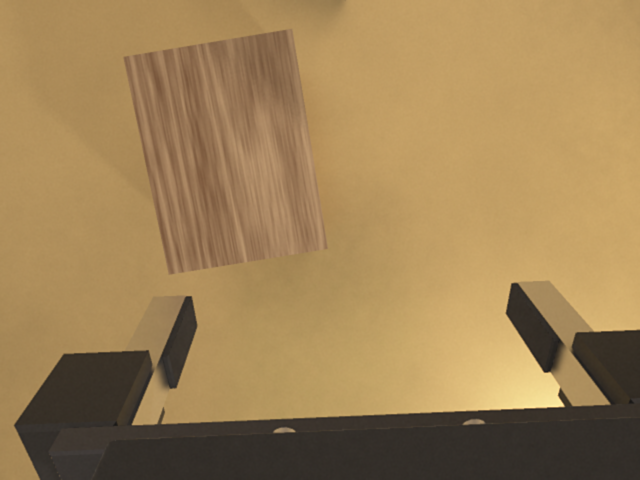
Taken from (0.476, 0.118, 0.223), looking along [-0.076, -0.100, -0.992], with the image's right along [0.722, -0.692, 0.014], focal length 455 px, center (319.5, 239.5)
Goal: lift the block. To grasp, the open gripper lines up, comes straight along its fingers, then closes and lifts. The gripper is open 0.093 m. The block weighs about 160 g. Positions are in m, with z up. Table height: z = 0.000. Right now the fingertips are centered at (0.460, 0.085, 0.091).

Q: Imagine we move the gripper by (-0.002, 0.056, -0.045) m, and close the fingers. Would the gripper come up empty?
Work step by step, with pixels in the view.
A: Open fingertips: (116, 179) and (358, 169)
Their height above the table: 0.046 m
Way in: clear.
The fingers overlap it by 0.015 m from their tips.
Width at the pads: 0.061 m
Once gripped, the pads press on it about 5° from head-on.
Weight: about 160 g
Center of mass: (241, 159)
The pads can hold that.
Answer: No

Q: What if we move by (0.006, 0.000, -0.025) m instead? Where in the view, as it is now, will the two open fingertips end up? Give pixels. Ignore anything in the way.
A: (226, 278) and (490, 268)

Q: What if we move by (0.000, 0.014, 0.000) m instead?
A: (159, 276) and (475, 263)

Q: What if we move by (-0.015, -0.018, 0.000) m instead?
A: (204, 385) and (510, 372)
